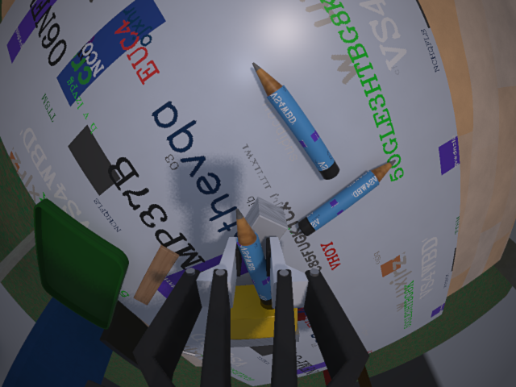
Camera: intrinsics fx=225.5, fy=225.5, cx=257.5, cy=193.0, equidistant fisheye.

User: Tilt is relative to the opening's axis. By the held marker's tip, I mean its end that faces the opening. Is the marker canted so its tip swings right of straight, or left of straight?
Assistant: Right
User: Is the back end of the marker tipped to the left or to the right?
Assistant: left
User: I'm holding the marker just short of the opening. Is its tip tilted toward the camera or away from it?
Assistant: Away from the camera.
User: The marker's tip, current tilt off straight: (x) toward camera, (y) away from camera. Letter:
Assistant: y
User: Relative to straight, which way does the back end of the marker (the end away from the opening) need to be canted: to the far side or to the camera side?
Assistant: Far side
